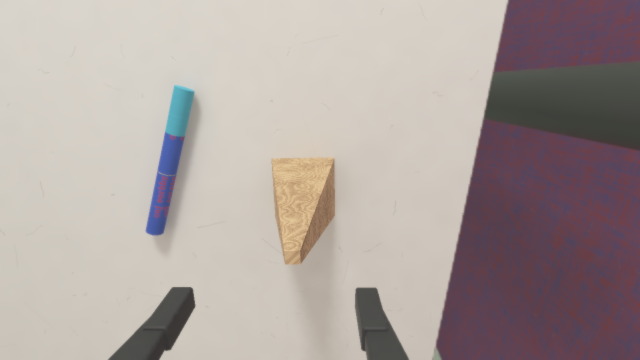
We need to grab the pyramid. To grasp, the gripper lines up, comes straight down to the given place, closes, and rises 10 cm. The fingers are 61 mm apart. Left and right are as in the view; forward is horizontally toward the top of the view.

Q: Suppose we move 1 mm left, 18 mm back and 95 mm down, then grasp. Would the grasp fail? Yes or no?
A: No

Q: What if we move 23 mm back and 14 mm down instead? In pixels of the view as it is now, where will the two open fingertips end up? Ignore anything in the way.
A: (213, 319) and (349, 319)

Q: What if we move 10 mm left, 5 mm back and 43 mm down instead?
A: (209, 250) and (326, 251)

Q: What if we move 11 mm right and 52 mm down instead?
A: (252, 233) and (364, 233)

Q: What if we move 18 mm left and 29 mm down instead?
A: (180, 256) and (310, 256)

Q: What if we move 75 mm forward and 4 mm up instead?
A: (159, 93) and (364, 93)

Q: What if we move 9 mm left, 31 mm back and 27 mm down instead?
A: (206, 312) and (329, 313)

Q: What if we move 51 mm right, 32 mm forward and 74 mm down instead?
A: (326, 166) and (431, 166)

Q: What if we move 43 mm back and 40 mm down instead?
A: (232, 315) and (344, 315)
